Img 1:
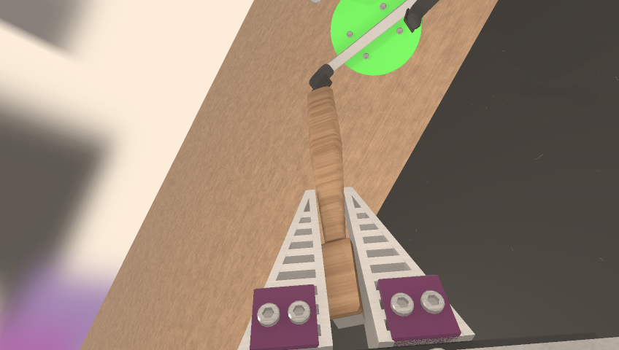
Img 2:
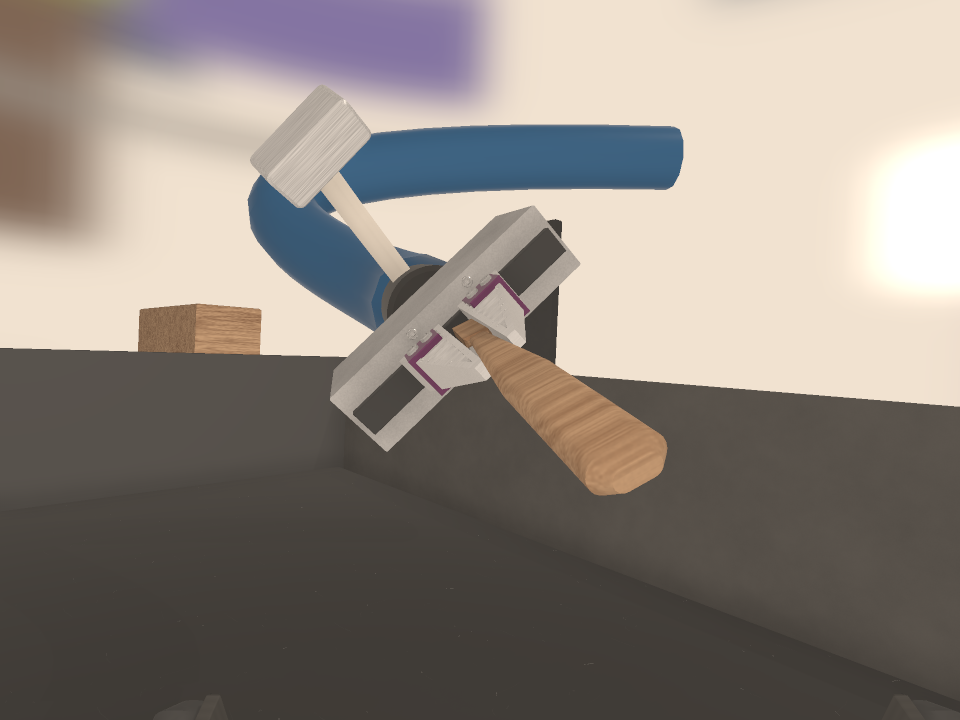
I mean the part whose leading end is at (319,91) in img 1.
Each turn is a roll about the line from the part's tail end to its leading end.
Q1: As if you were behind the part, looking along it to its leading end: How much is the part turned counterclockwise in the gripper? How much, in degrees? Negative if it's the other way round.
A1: +17
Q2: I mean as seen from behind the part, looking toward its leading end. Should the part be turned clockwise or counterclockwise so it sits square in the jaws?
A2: Clockwise
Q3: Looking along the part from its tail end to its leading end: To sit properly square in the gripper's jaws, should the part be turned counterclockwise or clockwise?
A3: Clockwise
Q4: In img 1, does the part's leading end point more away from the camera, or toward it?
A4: Away
